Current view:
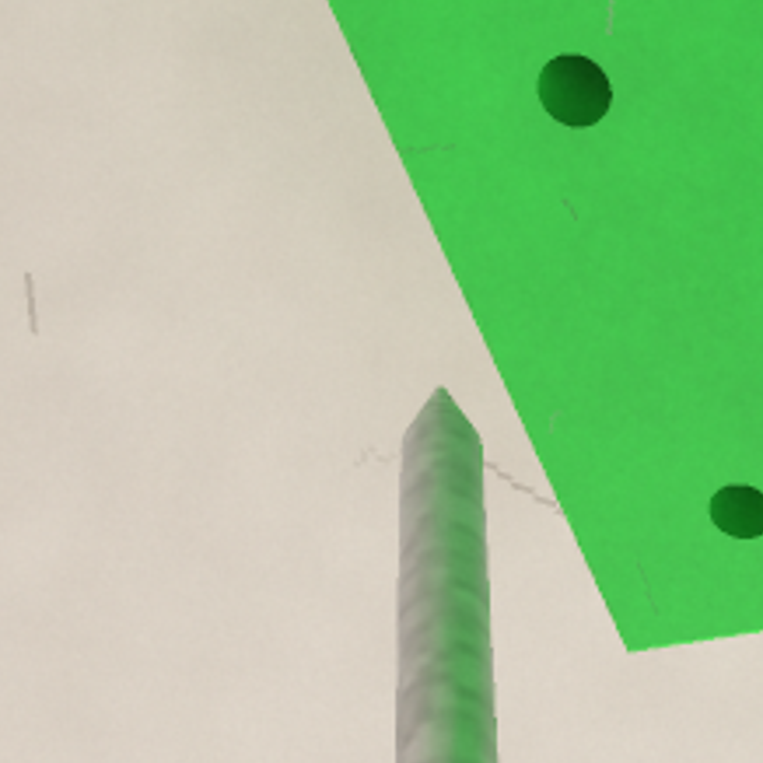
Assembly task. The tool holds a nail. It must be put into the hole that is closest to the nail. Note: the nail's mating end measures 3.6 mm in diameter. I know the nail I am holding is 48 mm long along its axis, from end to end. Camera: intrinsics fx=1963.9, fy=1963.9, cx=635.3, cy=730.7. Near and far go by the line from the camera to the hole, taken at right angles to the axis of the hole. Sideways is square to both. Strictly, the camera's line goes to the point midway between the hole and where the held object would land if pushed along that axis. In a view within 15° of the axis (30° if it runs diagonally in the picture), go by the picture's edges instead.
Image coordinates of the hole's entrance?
[574, 91]
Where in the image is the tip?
[440, 391]
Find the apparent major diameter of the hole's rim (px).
79 px
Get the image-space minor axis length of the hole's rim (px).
69 px
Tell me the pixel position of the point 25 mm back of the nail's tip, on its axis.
[446, 719]
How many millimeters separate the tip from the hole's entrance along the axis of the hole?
23.9 mm
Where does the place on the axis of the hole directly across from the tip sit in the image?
[443, 316]
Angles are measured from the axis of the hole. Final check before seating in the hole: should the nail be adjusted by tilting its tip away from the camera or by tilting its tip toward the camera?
It should be adjusted by tilting its tip 12.8° toward the camera.
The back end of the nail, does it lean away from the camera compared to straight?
No
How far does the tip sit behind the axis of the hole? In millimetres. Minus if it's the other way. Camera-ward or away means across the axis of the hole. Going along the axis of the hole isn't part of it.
3.7
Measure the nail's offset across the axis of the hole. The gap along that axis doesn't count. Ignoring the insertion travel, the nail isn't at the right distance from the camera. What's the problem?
It's too far from the camera.
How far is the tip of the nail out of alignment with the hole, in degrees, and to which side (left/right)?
13.3 degrees, left
